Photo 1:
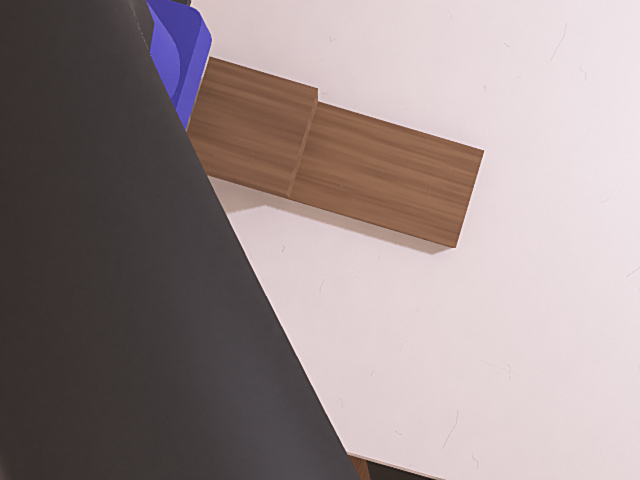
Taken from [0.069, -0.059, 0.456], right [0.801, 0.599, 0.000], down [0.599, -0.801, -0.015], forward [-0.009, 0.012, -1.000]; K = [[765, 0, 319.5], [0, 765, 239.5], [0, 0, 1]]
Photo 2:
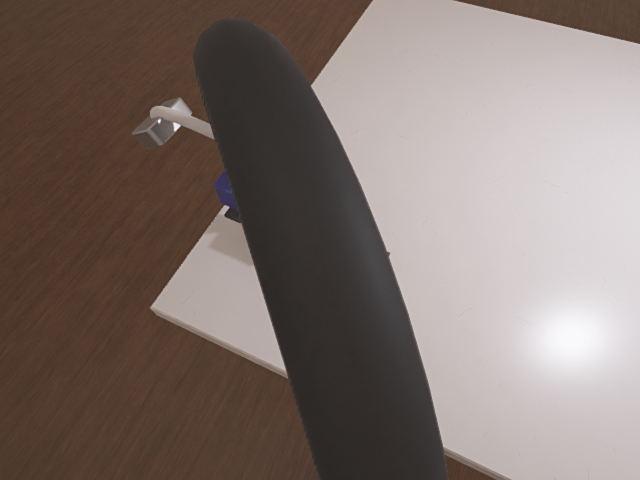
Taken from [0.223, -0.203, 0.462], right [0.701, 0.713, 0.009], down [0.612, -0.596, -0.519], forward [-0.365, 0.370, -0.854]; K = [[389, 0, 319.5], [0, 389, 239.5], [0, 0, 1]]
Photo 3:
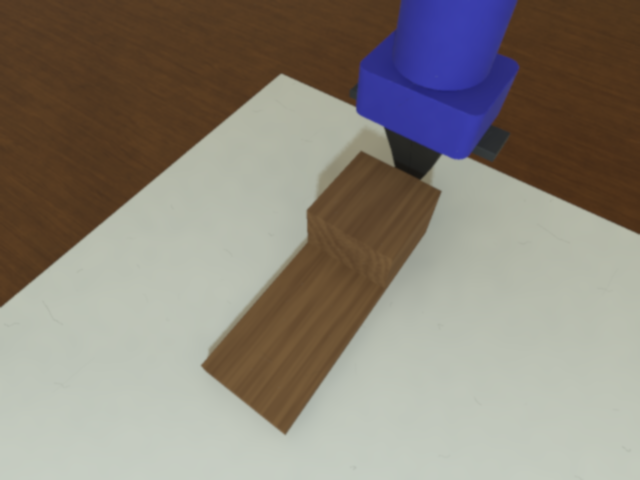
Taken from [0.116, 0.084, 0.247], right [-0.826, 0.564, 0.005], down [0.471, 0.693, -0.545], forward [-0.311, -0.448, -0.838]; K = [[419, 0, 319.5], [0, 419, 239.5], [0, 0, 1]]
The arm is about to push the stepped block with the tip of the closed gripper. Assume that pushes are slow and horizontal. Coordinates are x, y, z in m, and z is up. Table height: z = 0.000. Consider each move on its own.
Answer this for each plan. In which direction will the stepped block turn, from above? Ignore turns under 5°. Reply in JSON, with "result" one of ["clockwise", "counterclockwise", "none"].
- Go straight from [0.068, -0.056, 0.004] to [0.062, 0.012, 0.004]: {"result": "counterclockwise"}
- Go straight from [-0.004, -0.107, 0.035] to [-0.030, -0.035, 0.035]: {"result": "clockwise"}
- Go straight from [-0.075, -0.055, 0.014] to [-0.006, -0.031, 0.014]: {"result": "none"}
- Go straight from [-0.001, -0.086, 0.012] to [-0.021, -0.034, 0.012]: {"result": "clockwise"}
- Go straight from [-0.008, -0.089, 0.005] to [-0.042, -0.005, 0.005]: {"result": "clockwise"}
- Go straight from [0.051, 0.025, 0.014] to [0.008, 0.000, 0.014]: {"result": "counterclockwise"}
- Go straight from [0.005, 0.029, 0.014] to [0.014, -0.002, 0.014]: {"result": "none"}
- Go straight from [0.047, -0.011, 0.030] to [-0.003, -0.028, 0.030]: {"result": "none"}
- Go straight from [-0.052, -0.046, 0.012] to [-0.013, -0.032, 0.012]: {"result": "none"}
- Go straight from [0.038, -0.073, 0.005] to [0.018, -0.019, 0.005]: {"result": "none"}
